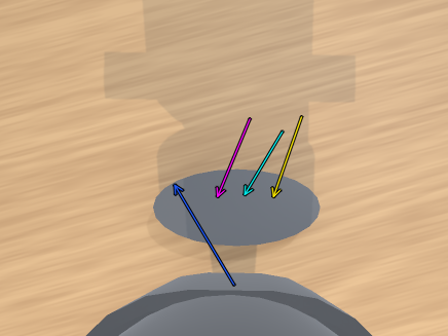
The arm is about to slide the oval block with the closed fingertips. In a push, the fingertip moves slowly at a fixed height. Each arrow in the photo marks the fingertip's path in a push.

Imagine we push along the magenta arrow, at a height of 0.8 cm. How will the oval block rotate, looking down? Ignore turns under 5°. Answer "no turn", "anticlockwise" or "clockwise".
anticlockwise
